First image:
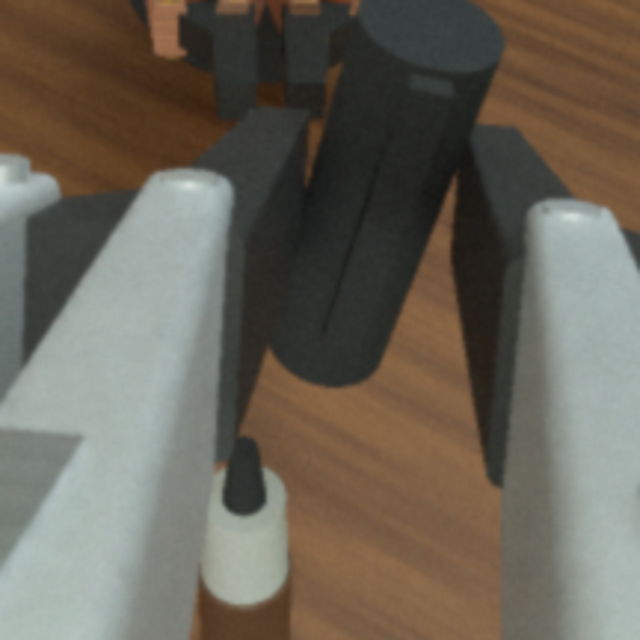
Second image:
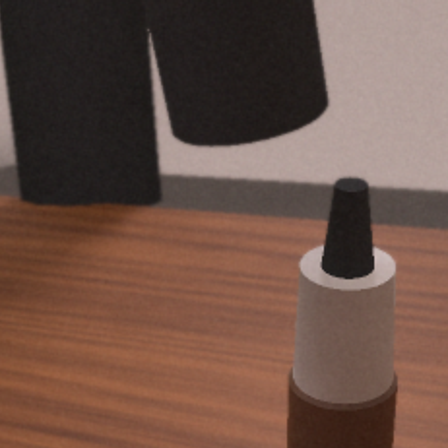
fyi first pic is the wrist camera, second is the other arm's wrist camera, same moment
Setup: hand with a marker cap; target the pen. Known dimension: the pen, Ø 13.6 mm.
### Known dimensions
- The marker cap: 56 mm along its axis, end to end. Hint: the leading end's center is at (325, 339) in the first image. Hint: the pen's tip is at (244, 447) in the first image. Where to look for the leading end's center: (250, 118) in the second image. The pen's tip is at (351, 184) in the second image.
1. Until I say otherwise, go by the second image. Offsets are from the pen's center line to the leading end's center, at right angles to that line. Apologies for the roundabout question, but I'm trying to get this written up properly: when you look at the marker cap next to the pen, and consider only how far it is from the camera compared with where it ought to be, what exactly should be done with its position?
Move it farther from the camera
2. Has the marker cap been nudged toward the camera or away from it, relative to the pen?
Toward it
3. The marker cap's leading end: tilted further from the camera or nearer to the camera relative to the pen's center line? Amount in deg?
nearer, 6°
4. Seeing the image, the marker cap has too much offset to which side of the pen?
The left
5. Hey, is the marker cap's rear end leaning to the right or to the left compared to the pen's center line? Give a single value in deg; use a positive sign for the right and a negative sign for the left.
-10
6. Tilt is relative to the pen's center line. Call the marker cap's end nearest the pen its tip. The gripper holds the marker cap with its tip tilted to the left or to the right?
The tip is tilted to the right.
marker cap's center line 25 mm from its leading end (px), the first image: (366, 217)
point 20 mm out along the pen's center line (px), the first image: (243, 347)
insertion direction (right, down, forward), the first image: [-0.05, 0.84, 0.55]
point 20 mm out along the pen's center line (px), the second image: (358, 15)
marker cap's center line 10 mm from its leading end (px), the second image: (232, 24)
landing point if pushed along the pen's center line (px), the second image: (251, 218)
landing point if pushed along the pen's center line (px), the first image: (322, 396)
